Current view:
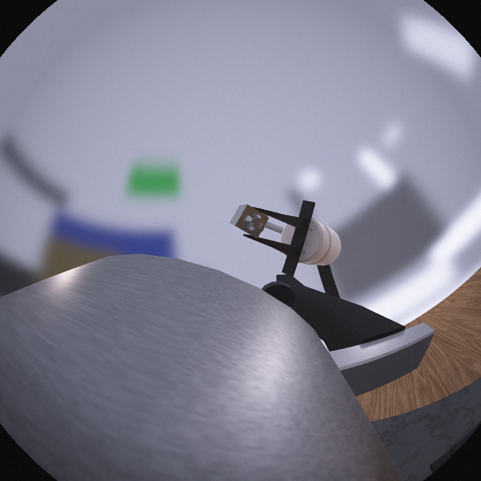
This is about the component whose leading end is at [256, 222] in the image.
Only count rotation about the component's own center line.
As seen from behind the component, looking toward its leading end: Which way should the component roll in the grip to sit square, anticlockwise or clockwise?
Clockwise
